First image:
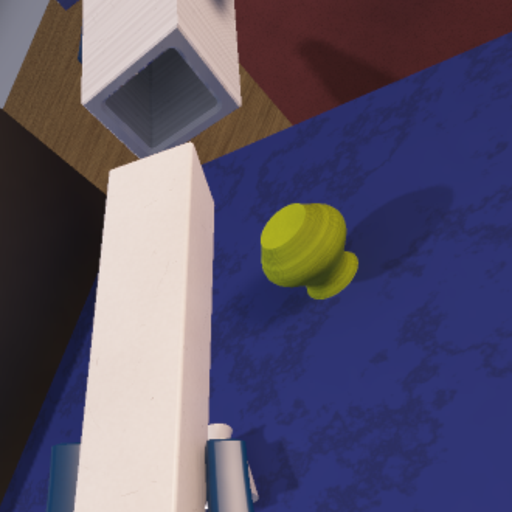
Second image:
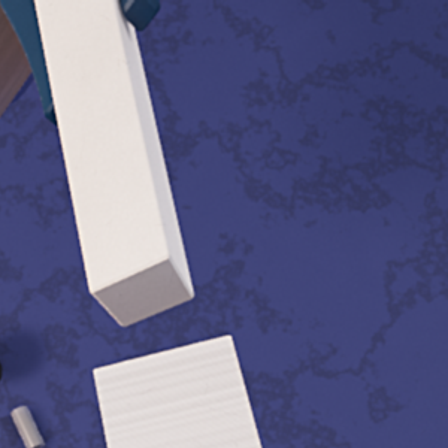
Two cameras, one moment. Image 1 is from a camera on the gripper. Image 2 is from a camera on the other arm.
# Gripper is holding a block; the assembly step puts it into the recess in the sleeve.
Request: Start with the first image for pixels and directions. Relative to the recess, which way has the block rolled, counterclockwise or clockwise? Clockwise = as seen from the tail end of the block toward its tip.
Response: clockwise
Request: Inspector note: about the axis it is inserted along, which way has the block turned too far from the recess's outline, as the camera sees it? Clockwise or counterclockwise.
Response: clockwise
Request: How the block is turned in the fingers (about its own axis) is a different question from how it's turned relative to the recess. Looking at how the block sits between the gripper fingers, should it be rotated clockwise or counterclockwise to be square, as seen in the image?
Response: Clockwise
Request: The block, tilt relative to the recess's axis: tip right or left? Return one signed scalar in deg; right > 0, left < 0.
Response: 4
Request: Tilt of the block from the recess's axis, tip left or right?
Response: right
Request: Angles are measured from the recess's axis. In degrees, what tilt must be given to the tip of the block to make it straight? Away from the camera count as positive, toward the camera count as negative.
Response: -5°
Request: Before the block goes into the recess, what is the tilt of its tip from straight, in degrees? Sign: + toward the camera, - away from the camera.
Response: -5°
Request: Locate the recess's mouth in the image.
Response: (161, 106)
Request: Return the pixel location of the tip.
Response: (163, 187)
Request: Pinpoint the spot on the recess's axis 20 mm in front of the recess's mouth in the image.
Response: (163, 178)
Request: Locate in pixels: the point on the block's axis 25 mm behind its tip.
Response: (156, 281)
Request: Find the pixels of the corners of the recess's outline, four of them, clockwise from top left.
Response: (103, 105), (172, 49), (219, 106), (151, 153)
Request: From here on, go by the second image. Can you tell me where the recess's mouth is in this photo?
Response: (165, 386)
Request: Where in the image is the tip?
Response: (144, 295)
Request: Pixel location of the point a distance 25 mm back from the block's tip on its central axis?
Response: (123, 197)
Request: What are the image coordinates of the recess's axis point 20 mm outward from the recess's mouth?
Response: (147, 306)
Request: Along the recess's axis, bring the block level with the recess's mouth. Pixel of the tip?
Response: (164, 385)
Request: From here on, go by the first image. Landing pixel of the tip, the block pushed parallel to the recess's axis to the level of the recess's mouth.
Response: (160, 105)
